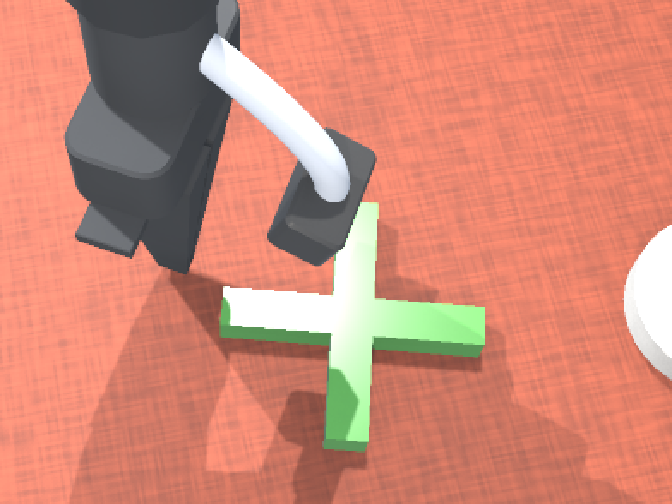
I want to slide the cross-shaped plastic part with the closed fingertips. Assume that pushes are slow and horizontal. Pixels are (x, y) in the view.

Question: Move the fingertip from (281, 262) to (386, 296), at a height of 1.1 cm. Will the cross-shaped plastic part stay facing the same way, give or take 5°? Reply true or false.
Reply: false
